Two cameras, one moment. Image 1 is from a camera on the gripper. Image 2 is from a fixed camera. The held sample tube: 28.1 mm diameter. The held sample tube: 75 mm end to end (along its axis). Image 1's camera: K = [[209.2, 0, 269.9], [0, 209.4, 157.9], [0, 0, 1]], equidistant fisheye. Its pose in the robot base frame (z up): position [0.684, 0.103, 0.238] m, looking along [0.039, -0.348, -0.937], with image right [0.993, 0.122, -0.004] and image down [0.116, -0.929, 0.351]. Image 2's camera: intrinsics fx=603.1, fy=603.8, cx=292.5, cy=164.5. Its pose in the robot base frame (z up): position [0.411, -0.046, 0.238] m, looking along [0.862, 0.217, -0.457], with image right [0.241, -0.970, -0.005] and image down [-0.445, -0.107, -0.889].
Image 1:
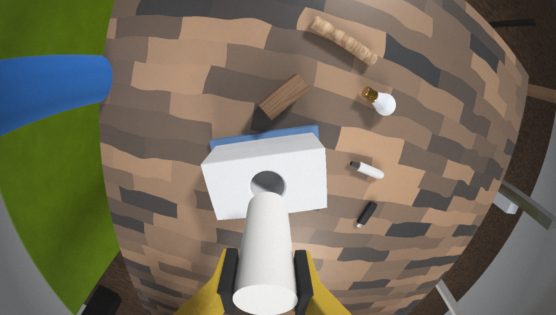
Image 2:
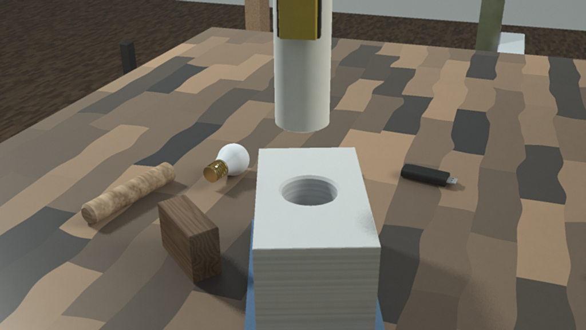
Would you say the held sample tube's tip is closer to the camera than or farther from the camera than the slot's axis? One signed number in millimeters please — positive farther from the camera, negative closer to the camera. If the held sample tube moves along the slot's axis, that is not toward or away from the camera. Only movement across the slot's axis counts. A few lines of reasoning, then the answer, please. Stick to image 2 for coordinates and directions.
Image 2: tip at (302,122), slot at (309,189)
Image 1: tip at (267,208), slot at (267,187)
Let g be the gap along the axis, d the offset away from image 2's camera, and s the offset to the right in image 2
s ≈ -4.1 mm
In image 2 it looks 34.6 mm out along the axis: 0.87 g + 0.49 d = 34.6
In image 1 it looks 0.7 mm across the axis (right is positive): 0.99 d + 0.14 s = 0.7
Solving: g = 39.0 mm, d = 1.3 mm
Final answer: 1.3

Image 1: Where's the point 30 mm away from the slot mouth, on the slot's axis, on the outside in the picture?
(266,206)

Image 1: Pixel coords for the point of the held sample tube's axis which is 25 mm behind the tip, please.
(266,230)

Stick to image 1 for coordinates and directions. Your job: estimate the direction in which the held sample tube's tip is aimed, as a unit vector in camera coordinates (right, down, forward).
[0.00, -0.35, 0.94]

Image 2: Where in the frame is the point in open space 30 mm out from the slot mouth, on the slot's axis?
(310,139)

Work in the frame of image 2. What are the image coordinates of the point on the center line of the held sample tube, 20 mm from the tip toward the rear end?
(302,86)

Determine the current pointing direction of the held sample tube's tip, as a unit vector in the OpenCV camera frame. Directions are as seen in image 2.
[0.00, 0.89, 0.46]

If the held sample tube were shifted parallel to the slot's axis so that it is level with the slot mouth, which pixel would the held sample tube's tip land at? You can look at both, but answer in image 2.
(302,188)

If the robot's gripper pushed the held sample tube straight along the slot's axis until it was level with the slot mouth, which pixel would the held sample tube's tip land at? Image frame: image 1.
(268,183)

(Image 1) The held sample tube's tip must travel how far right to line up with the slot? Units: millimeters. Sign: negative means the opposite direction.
-0.7

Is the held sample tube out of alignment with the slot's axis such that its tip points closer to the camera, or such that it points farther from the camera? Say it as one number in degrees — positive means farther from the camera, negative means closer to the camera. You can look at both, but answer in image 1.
0
